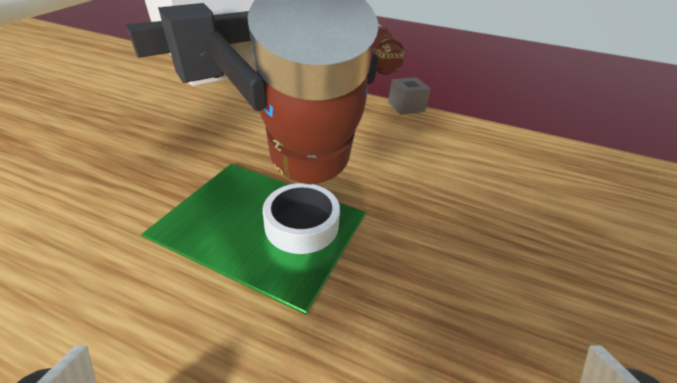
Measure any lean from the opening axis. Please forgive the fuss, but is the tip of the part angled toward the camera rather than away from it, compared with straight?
No
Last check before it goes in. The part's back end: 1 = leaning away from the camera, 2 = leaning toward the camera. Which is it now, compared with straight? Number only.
2
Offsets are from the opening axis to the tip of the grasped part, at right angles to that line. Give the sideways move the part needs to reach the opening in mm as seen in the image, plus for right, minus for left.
-4 mm
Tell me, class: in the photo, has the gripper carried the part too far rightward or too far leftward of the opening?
It has carried it too far rightward.
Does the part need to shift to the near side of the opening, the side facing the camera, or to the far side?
near
